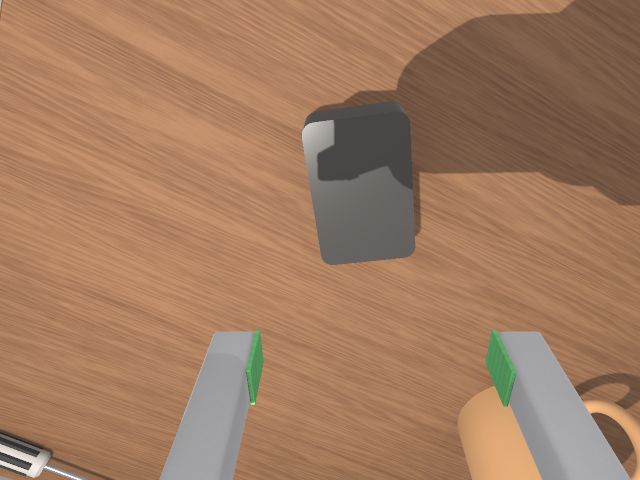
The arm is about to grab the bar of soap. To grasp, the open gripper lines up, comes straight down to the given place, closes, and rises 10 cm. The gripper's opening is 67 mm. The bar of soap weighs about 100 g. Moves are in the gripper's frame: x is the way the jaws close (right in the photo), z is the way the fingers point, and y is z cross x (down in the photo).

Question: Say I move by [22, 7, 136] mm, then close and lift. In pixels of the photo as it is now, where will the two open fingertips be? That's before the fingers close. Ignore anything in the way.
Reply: [335, 193] and [452, 191]

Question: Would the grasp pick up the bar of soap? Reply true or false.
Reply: false

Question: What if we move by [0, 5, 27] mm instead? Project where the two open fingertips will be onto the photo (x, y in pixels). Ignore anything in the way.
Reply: [274, 305] and [462, 305]

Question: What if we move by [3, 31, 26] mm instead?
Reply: [288, 359] and [463, 360]
